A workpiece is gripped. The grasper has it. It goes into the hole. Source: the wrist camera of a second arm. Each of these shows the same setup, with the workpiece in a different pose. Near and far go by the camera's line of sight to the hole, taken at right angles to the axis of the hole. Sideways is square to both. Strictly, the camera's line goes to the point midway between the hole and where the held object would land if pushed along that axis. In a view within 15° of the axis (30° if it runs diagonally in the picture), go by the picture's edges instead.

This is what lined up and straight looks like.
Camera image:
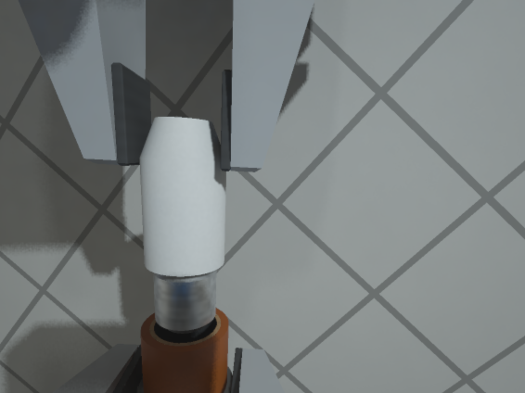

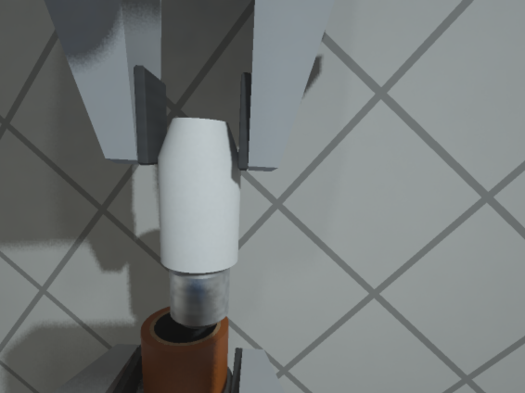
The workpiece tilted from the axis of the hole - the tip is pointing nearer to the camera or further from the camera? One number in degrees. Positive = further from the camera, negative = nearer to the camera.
0
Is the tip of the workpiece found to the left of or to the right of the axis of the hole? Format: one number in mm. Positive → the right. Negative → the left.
+3
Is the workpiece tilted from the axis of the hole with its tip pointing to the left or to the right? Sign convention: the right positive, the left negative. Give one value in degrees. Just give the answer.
0
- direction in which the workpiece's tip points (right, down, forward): [-0.05, 0.97, 0.24]

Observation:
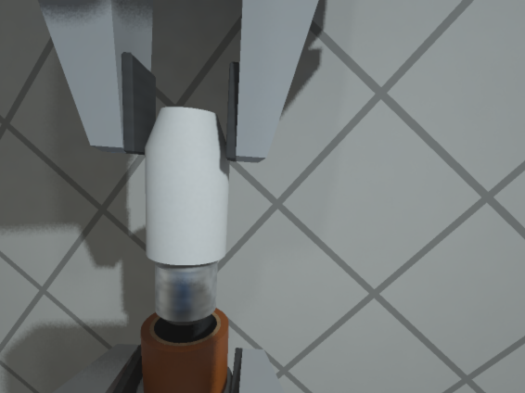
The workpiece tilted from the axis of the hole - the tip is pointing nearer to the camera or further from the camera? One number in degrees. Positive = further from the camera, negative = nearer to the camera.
-2
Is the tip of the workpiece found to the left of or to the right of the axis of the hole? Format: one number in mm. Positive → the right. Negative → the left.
0
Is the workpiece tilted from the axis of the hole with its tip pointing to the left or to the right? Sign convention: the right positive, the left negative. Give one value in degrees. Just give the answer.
-1
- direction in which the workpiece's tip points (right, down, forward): [-0.07, 0.98, 0.20]

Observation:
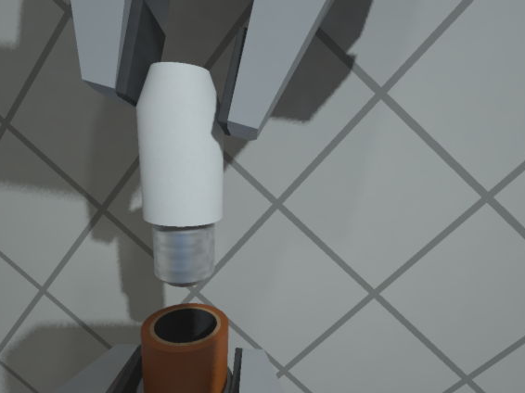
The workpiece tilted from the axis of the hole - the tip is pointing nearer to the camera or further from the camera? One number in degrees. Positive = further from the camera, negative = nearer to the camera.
+2
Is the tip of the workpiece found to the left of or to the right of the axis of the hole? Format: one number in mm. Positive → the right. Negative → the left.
0
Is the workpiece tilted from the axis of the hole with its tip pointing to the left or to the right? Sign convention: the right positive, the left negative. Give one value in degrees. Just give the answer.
+1
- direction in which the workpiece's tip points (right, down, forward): [-0.05, 0.96, 0.27]

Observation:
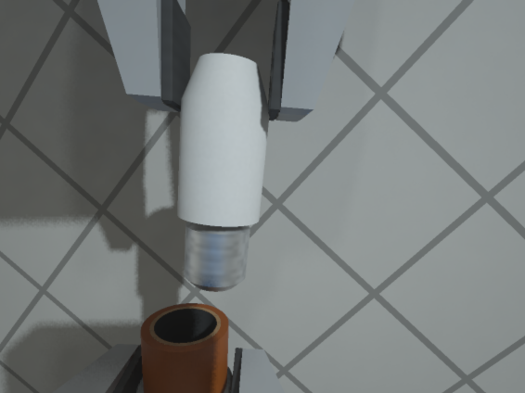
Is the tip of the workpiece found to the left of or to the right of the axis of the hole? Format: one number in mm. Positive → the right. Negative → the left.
+6
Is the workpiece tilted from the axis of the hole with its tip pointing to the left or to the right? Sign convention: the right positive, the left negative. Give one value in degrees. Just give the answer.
-3
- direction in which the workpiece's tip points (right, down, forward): [-0.10, 0.97, 0.24]

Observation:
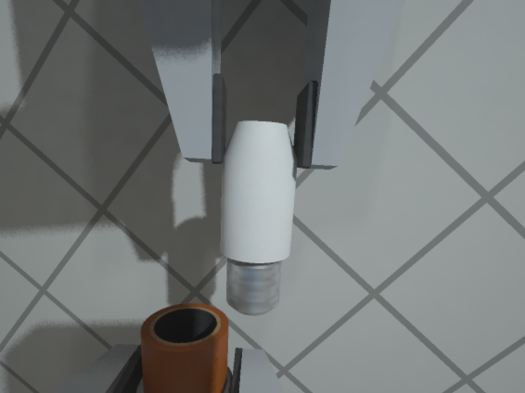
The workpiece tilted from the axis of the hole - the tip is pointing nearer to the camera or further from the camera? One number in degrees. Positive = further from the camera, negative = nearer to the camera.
0
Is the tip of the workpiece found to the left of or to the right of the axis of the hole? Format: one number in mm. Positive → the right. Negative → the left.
+15
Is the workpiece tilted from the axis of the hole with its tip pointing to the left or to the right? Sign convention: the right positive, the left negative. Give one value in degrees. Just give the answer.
0
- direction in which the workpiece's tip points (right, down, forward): [-0.05, 0.97, 0.24]

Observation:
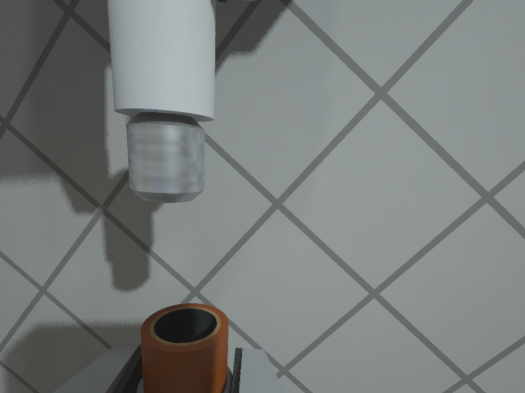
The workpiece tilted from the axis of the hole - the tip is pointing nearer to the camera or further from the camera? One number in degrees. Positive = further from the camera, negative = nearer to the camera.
0
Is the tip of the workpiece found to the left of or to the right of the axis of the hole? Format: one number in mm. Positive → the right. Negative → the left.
-3
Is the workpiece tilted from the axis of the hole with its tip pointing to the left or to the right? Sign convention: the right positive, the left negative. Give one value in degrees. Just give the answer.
0
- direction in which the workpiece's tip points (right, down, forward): [-0.05, 0.97, 0.24]

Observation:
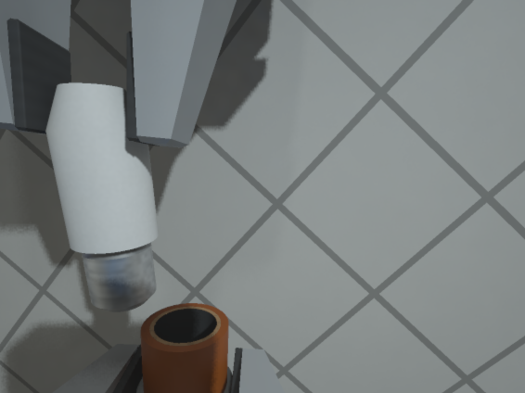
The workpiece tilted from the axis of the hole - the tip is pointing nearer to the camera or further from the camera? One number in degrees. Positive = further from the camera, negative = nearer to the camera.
+2
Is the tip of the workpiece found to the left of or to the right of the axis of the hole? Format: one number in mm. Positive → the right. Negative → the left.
-12
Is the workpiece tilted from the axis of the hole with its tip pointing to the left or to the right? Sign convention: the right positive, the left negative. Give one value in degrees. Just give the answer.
+4
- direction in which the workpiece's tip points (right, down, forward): [0.00, 0.96, 0.30]
